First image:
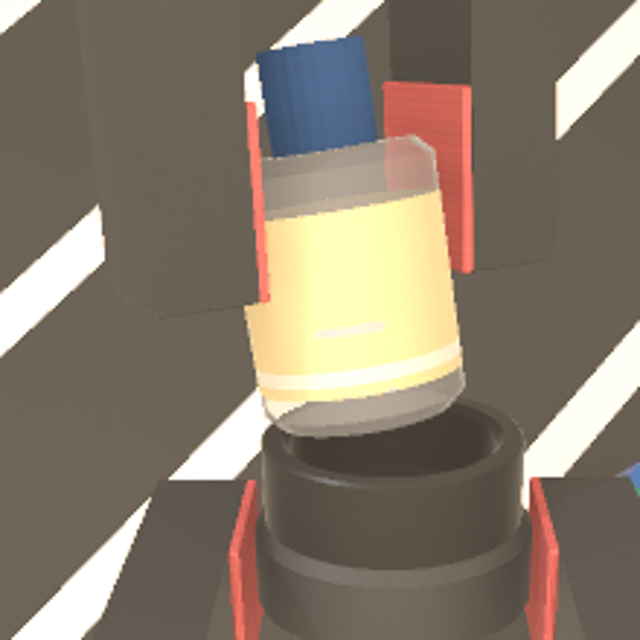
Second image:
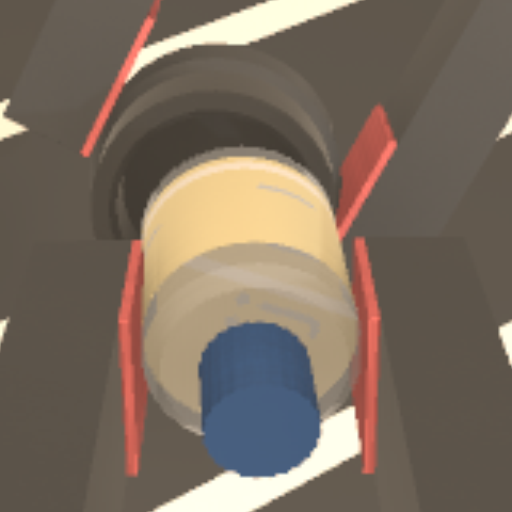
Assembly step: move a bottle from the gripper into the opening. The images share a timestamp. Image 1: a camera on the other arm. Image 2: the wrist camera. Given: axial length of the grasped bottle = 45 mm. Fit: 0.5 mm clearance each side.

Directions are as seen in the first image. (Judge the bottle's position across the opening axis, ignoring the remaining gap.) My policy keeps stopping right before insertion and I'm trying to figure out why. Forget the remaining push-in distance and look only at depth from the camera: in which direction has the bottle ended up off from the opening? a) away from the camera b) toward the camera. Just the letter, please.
b
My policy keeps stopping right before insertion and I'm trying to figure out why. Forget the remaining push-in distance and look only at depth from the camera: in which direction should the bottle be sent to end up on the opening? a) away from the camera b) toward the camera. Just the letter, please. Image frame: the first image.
a
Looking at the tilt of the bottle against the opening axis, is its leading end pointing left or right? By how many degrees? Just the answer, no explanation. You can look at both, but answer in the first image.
8° right
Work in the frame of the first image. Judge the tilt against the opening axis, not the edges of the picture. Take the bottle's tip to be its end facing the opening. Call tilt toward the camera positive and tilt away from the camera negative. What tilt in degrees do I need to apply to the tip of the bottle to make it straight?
-7°
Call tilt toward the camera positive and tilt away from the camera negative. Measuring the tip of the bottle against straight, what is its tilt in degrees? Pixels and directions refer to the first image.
+7°
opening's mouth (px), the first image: (392, 433)
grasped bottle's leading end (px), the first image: (366, 412)
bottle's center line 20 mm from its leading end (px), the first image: (342, 257)
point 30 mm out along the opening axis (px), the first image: (390, 202)
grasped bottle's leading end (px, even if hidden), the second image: (237, 225)
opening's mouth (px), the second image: (213, 211)
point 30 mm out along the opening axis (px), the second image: (208, 296)
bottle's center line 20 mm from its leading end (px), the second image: (246, 305)
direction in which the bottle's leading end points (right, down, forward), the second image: [-0.04, -0.53, 0.84]
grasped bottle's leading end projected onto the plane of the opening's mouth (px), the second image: (237, 217)
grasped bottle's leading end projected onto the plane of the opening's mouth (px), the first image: (366, 435)
